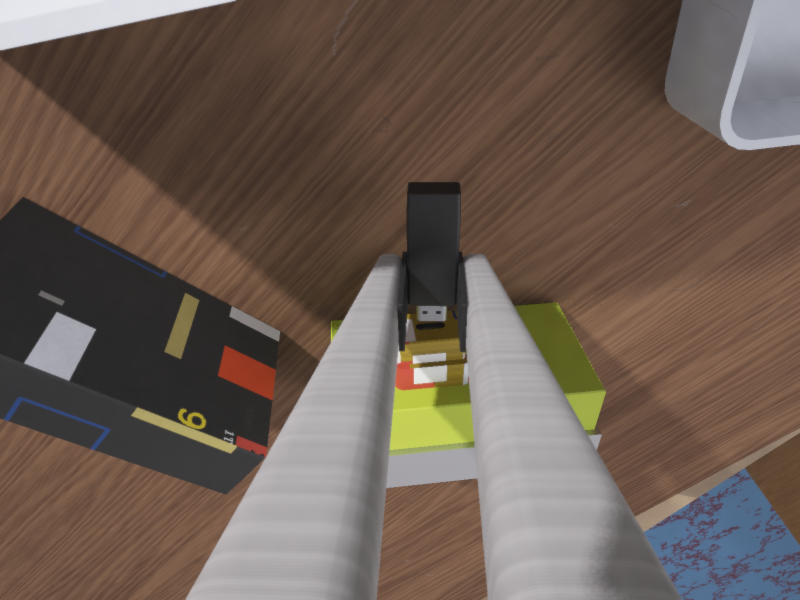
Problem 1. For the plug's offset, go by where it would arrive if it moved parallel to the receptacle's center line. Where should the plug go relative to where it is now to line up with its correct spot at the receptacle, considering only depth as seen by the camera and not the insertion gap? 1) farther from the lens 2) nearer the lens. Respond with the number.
1

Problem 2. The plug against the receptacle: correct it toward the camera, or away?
away

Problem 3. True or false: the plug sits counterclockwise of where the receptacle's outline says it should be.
False.
